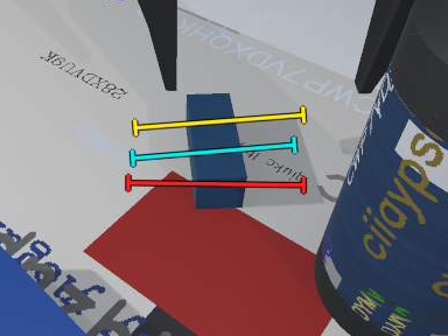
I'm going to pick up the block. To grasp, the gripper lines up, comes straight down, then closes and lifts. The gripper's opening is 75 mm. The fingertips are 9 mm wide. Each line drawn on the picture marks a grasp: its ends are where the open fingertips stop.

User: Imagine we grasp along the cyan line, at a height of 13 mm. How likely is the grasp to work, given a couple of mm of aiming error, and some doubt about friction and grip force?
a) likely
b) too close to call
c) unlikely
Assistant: a
